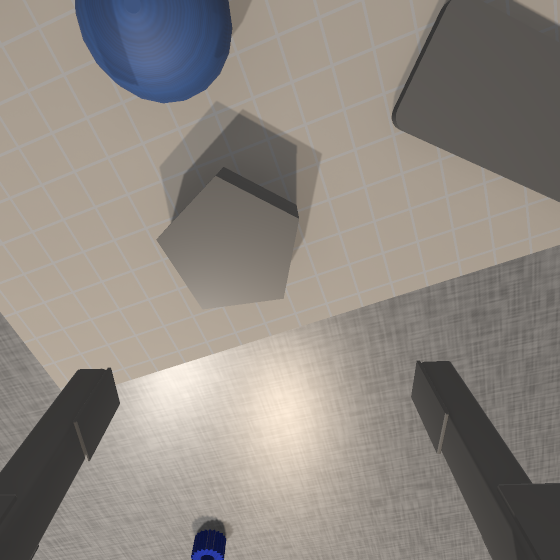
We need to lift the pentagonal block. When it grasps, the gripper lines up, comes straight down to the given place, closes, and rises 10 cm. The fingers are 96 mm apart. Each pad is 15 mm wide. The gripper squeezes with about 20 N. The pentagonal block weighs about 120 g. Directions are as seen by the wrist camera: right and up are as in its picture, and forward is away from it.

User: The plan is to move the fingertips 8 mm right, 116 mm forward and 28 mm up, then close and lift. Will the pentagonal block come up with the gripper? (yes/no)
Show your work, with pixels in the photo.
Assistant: Open fingertips: (208, 290) and (360, 286)
Their height above the table: 17 mm
Way in: a finger hits the pentagonal block at (202, 290).
Answer: no
